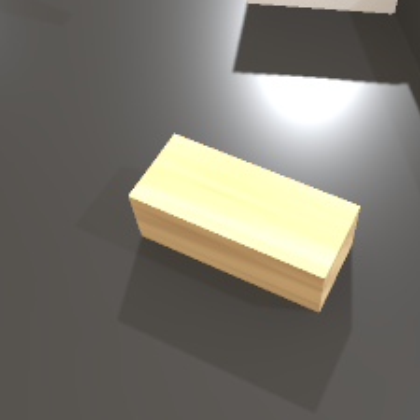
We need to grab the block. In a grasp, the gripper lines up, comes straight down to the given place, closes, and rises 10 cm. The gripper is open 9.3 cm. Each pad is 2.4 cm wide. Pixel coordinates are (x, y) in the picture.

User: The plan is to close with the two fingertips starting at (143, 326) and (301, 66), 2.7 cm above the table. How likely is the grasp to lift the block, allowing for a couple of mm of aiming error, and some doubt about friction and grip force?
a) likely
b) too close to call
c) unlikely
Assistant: c
